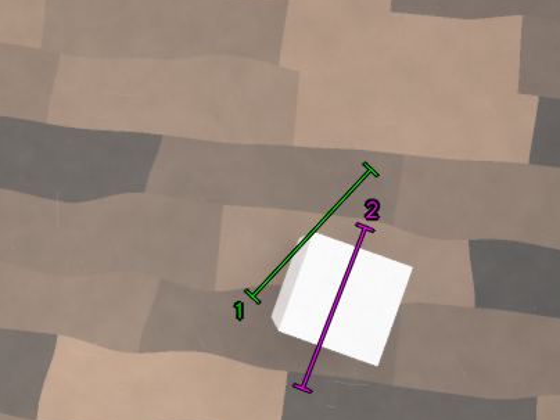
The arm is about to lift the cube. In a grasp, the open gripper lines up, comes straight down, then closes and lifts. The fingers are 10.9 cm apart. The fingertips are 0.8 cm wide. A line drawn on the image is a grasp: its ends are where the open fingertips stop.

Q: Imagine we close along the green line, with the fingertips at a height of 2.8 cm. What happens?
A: A finger catches its edge, and pushes it aside.
